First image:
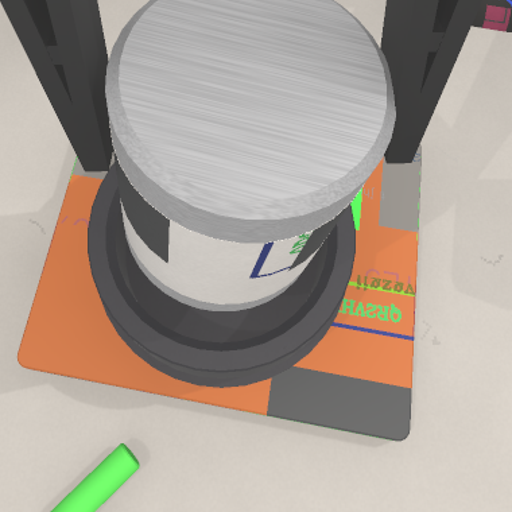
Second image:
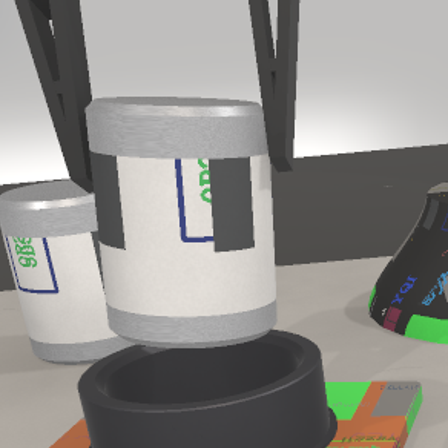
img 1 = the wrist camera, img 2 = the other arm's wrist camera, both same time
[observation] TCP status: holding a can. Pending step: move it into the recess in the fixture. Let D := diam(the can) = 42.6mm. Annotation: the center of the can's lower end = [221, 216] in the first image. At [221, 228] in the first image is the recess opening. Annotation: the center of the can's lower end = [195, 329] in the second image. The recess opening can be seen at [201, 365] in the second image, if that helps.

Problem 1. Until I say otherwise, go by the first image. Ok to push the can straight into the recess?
No. Swing the can's upper end 5 deg to the left and 4 deg toward the viewer, pivoting on its bottom. Then guide it straight in.
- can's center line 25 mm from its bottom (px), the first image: [232, 168]
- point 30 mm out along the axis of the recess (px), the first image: [220, 184]
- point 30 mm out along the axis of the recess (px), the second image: [181, 253]
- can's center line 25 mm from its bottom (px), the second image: [187, 232]
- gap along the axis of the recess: 10.1 mm
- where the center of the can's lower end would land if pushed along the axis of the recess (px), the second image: [201, 365]
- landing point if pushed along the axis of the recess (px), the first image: [221, 228]

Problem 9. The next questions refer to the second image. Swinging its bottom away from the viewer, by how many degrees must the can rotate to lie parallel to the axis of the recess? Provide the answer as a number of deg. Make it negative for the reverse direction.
2

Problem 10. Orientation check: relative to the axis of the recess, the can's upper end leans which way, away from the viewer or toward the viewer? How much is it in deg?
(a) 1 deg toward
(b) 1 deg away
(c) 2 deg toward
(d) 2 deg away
d
